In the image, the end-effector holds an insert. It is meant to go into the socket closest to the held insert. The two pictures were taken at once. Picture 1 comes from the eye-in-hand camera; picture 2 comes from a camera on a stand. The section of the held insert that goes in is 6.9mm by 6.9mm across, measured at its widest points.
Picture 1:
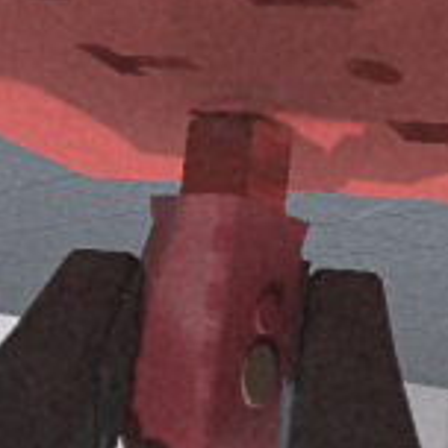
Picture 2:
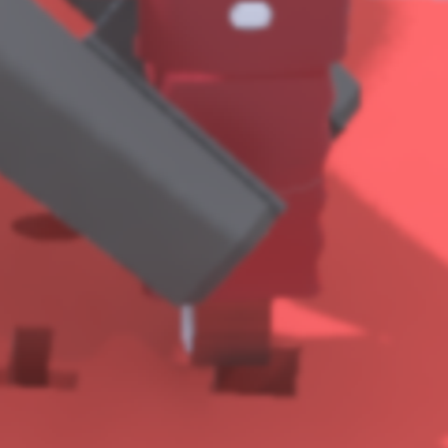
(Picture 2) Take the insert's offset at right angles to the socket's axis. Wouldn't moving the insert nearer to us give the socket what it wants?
Yes
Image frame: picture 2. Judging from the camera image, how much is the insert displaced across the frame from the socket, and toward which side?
2.7 mm toward the left
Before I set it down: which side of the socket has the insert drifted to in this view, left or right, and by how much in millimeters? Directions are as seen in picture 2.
Left, 2.7 millimeters
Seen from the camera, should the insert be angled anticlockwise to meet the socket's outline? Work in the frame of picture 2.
No
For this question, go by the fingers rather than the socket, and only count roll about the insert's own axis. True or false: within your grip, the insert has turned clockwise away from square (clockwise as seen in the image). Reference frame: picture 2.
False
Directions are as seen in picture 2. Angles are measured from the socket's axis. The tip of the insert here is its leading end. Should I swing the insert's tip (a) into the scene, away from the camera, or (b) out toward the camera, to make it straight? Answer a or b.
a
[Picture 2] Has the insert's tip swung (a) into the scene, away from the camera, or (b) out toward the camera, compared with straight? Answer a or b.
b
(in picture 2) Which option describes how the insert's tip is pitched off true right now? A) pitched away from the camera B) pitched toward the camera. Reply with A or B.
B
